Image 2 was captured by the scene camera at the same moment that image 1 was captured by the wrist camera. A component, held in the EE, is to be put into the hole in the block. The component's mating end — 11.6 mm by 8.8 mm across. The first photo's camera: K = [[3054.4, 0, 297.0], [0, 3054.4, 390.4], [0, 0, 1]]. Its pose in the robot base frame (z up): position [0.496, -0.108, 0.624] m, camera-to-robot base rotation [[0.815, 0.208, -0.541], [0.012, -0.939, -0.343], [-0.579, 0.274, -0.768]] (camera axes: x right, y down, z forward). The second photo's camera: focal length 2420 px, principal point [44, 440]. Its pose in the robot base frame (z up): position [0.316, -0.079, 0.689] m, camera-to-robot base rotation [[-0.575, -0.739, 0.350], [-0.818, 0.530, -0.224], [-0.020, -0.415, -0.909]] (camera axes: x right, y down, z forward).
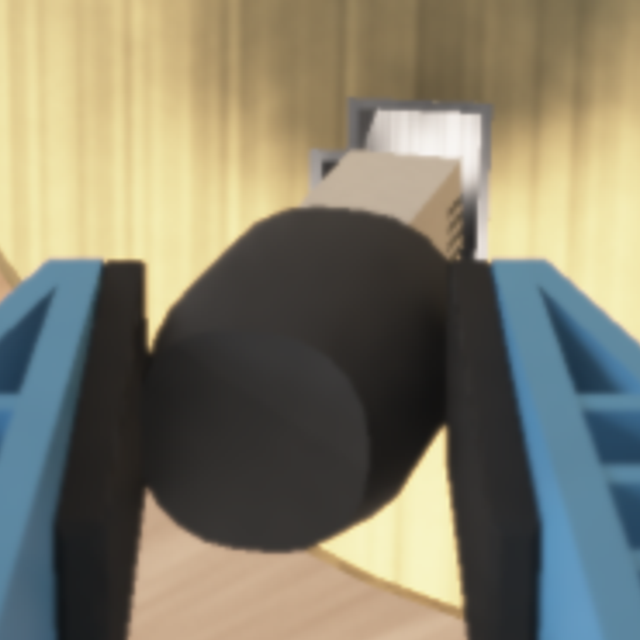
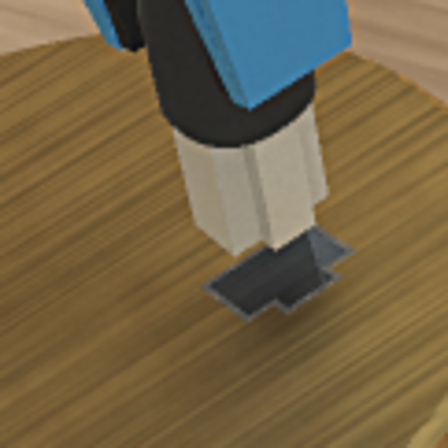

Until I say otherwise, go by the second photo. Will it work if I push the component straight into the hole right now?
No. Swing the component's tail end 4° to the left and 7° away from the viewer, pivoting on its leading end. Then guide it straight in.
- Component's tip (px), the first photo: [406, 248]
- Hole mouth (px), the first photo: [417, 210]
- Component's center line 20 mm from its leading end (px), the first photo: [318, 358]
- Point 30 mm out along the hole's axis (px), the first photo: [367, 376]
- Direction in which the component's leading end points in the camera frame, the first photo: [0.26, -0.33, 0.91]
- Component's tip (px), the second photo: [261, 211]
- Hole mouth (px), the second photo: [277, 269]
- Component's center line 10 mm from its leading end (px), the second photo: [246, 136]
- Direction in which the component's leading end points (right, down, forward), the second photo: [0.22, 0.65, 0.73]
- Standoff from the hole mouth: 7 mm
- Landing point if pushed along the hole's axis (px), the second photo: [278, 268]
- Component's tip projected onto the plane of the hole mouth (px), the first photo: [416, 213]
